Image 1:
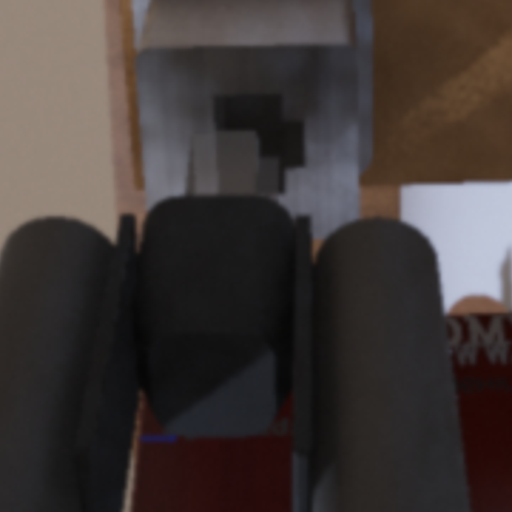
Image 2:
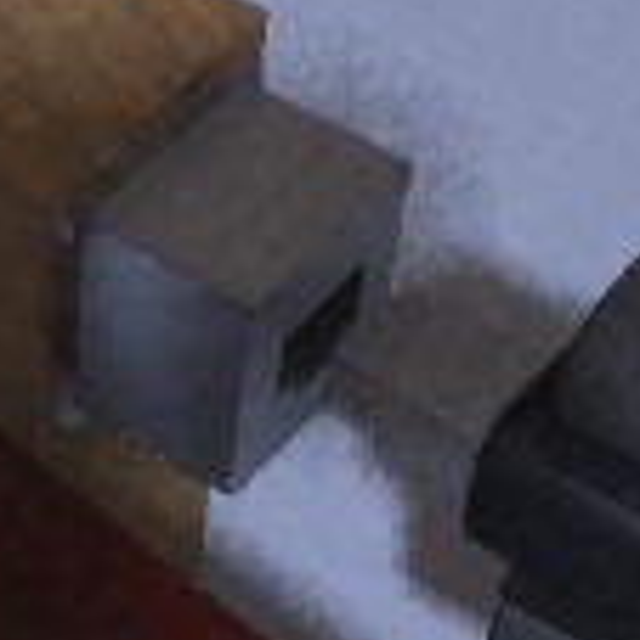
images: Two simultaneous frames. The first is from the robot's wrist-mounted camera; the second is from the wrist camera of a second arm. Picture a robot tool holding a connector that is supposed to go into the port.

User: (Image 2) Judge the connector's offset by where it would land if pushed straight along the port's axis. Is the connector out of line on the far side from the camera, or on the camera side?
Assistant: On the camera side, 2.4 mm.
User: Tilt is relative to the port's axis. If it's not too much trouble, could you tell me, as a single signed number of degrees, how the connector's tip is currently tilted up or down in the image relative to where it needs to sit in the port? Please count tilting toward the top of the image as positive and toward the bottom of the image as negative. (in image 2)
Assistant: +2°
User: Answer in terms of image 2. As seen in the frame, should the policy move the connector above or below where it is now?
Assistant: Below
